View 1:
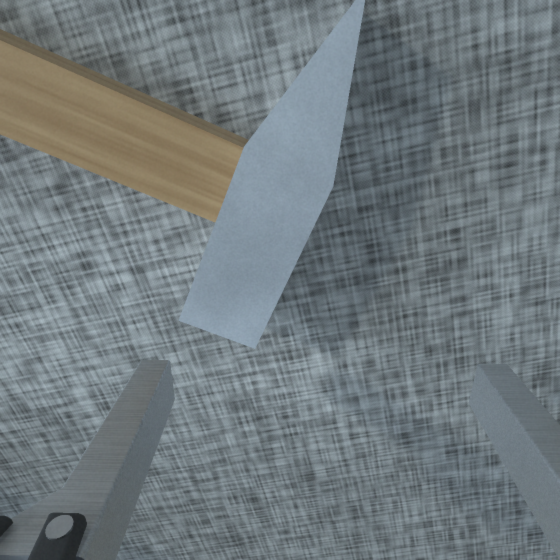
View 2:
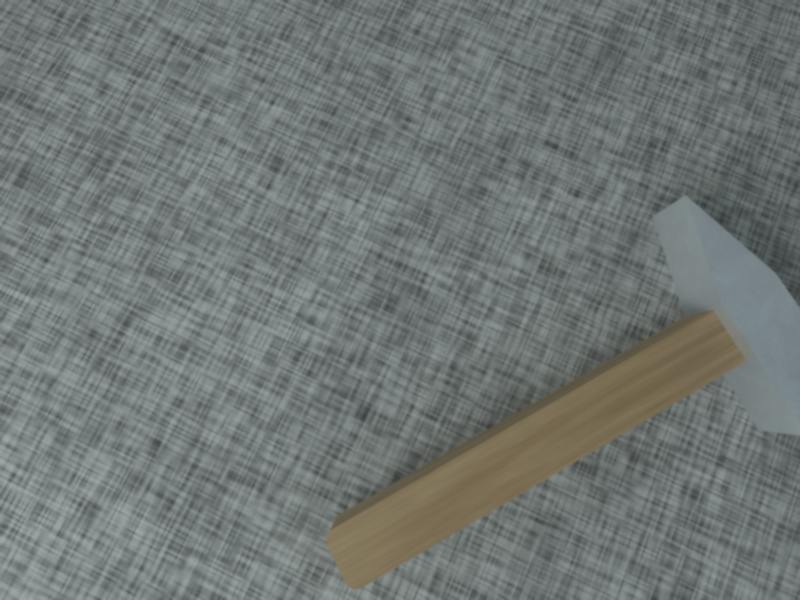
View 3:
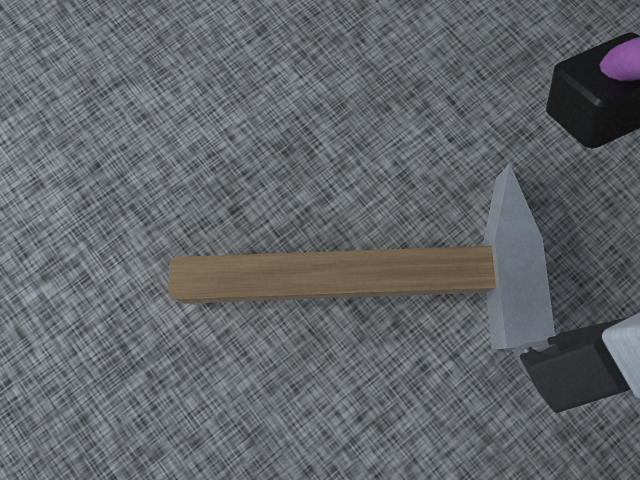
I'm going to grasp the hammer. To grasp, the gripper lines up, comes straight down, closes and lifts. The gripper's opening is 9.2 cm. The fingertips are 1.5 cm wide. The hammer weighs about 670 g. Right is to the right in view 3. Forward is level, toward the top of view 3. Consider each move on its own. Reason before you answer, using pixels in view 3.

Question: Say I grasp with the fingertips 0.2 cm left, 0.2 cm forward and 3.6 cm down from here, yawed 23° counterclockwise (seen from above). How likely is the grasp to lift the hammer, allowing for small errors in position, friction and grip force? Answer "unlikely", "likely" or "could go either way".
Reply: Open fingertips: [528, 379] and [616, 265]
Their height above the table: 1.8 cm
Way in: clear.
The fingers overlap it by 1.1 cm from their tips.
They meet a corner or a slope.
That's too steep for friction to hold.
Answer: unlikely

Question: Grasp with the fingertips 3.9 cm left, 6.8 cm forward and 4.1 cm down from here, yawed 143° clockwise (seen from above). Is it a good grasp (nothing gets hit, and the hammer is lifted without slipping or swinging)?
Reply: Open fingertips: [473, 281] and [530, 159]
Their height above the table: 1.3 cm
Way in: a finger hits the hammer at [487, 288].
Answer: No.
